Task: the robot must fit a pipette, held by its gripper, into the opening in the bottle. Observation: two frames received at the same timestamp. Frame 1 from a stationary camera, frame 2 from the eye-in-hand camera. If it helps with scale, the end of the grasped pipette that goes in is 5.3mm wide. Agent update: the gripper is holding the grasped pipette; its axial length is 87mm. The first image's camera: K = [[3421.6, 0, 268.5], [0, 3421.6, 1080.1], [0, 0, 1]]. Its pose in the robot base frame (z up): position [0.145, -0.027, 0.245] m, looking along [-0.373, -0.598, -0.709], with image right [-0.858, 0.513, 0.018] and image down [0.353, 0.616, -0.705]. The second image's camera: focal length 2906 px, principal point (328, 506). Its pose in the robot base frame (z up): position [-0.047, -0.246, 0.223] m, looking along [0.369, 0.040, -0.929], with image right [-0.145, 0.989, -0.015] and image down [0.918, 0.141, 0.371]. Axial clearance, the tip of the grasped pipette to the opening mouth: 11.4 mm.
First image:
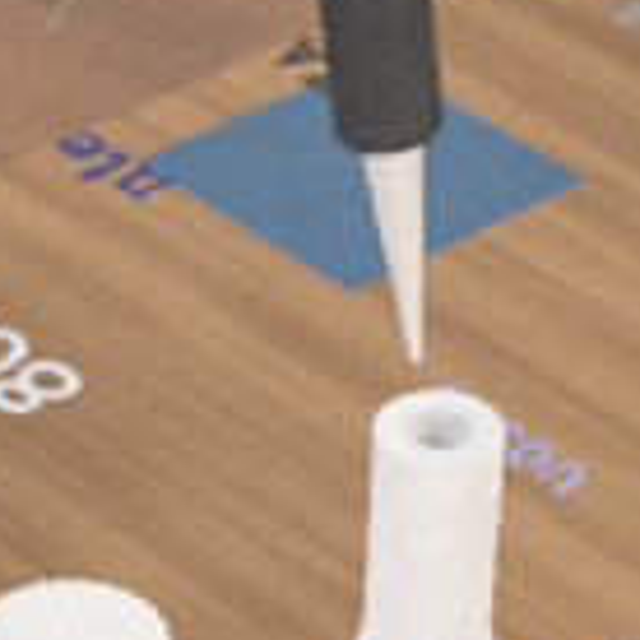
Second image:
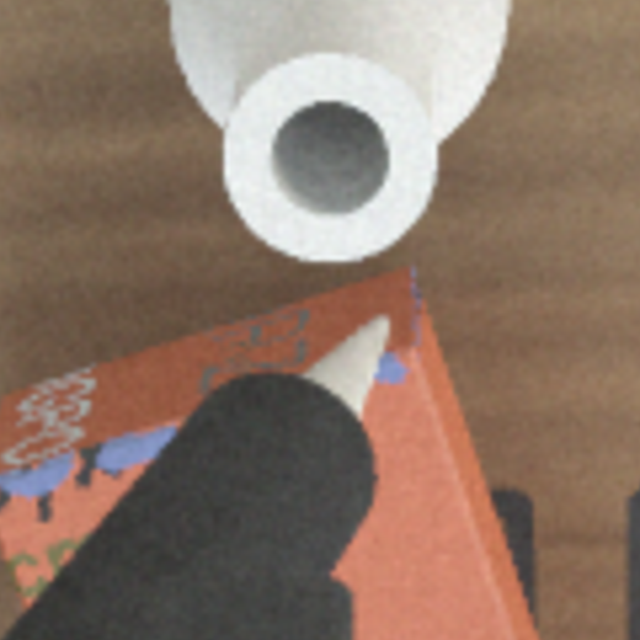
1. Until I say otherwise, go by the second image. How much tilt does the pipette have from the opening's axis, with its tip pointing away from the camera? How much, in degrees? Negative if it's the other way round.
-1
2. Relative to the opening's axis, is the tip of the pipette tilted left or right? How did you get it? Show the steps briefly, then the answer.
Tip at (380, 326)
30 mm back along its center line: (224, 542)
If it were straight, that would be at (381, 545)
The difference has a component of 158.1 px left
At about 23.18 px/mm, that's 158.1 / 23.18 = 6.8 mm
Its back end leans asin(6.8 / 30) = 13° that way, so its tip points right
Answer: right
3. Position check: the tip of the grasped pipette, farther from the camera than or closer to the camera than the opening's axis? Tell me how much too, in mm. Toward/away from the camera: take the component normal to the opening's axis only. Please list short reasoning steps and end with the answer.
The second image: tip at (380, 326), opening at (329, 159)
The first image: tip at (416, 358), opening at (439, 428)
Let g be the gap along the axis, d the offset away from the second image's camera, and s the offset to the right in the second image
s ≈ 3.0 mm
In the second image it looks 8.6 mm out along the axis: 0.26 g + 0.97 d - 0.03 s = 8.6
In the first image it looks 5.9 mm out along the axis: 0.83 g - 0.38 d - 0.42 s = 5.9
Solving: g = 11.3 mm, d = 5.9 mm
Answer: 5.9 mm farther
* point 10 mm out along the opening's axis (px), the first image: (445, 334)
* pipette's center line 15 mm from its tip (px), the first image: (397, 194)
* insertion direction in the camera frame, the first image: [-0.02, 0.70, 0.71]
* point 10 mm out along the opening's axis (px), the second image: (327, 209)
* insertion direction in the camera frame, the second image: [0.02, -0.37, 0.93]
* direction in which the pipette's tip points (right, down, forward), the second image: [0.24, -0.37, 0.90]
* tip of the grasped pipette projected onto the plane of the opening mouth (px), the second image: (380, 263)
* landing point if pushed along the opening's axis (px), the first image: (410, 466)
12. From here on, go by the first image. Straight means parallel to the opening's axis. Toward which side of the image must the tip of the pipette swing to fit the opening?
Left
